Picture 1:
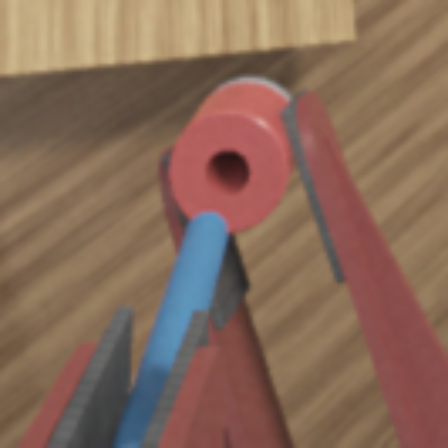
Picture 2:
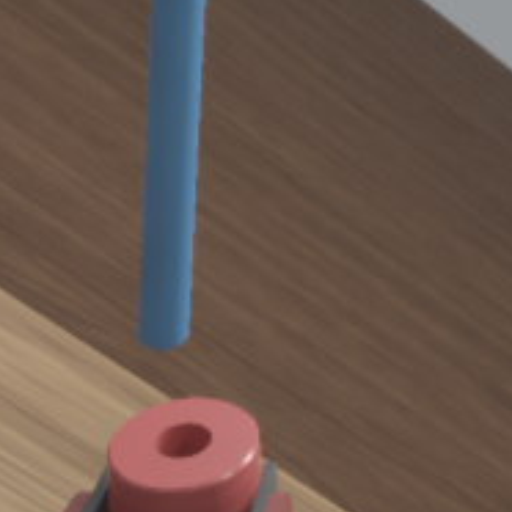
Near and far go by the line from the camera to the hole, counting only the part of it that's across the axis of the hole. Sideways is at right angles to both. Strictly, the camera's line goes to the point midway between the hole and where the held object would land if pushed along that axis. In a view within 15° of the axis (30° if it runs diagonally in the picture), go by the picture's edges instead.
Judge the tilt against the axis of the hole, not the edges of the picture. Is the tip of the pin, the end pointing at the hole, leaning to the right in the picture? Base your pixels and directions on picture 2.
No

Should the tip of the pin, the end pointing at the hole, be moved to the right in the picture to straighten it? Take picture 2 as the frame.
Yes

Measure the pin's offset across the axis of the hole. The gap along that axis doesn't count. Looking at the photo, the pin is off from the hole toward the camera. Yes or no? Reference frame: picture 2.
Yes

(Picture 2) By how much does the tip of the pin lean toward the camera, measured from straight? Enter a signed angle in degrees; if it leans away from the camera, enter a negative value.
-2°

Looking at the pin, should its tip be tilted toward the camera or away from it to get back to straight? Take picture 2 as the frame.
toward

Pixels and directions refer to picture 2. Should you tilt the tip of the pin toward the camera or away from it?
toward

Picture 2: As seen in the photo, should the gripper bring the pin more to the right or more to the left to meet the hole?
It should bring it more to the right.
